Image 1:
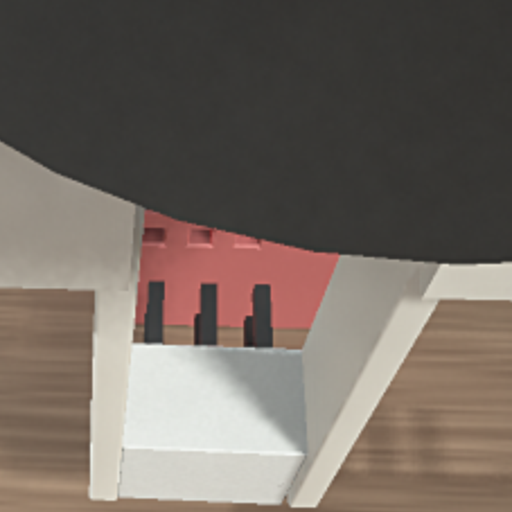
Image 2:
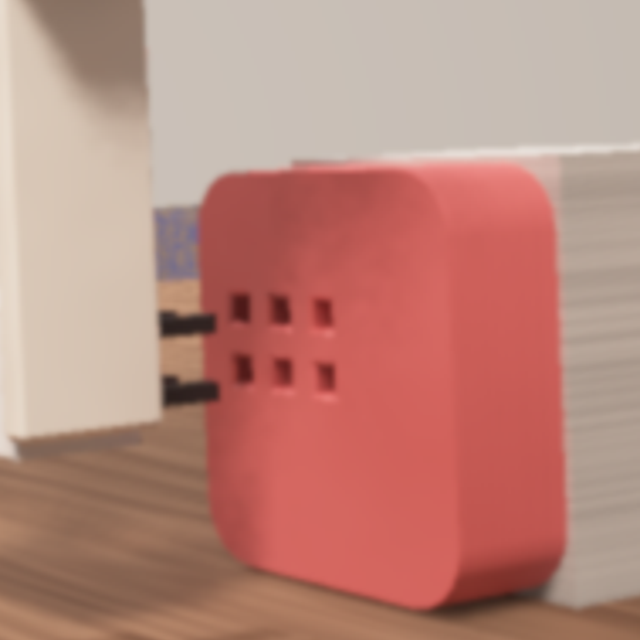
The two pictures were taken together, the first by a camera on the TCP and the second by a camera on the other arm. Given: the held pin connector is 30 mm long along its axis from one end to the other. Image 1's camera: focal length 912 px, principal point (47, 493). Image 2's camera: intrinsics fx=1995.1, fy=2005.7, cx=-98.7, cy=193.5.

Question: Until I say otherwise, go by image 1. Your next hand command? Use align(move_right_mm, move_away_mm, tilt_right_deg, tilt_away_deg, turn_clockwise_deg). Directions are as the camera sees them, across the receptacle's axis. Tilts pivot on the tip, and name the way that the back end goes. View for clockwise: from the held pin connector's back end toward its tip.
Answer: align(0.1, 0.4, 1, 0, 0)
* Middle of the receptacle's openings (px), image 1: (203, 222)
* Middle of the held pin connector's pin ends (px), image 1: (204, 303)
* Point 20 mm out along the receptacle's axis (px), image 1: (205, 323)
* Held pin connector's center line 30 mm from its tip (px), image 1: (206, 475)
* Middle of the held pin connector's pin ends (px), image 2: (172, 352)
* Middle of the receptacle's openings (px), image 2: (280, 343)
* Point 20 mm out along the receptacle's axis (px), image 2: (150, 357)
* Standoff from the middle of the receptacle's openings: 16.5 mm
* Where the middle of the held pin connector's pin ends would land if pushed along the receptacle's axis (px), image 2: (279, 340)
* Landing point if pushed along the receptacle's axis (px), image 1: (203, 220)
